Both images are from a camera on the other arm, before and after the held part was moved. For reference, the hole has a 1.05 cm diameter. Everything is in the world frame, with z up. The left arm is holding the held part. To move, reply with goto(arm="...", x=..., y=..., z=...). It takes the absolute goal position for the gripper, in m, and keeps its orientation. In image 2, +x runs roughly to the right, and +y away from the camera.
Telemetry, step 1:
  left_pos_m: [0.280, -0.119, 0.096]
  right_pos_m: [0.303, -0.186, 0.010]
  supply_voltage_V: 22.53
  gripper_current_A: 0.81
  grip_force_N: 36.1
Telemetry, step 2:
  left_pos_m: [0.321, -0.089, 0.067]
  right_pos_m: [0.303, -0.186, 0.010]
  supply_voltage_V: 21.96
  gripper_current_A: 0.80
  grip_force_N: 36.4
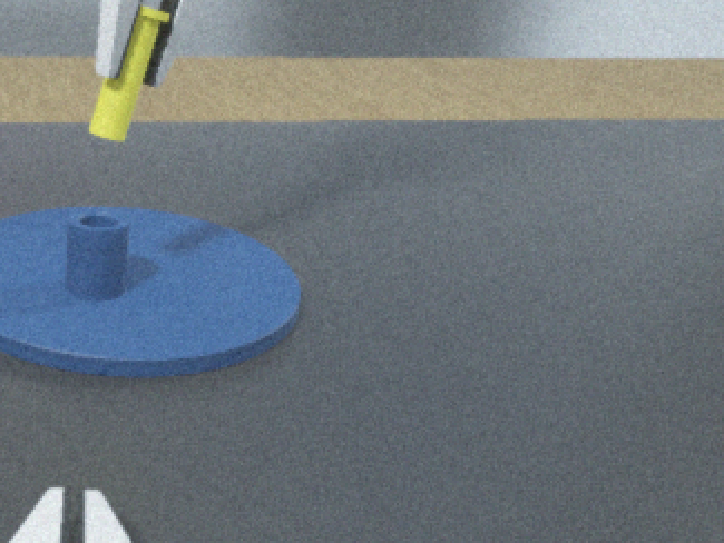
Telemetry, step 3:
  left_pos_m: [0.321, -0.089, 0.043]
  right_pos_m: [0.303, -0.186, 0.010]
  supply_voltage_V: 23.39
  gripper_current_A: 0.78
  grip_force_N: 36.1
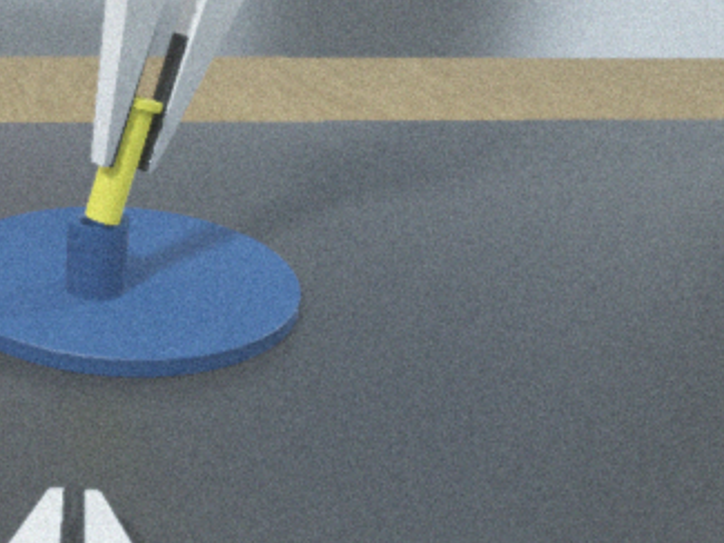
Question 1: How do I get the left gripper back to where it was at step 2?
goto(arm="left", x=0.321, y=-0.089, z=0.067)
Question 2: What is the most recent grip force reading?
36.1 N
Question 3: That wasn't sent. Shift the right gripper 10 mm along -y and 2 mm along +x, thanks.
goto(arm="right", x=0.305, y=-0.196, z=0.010)
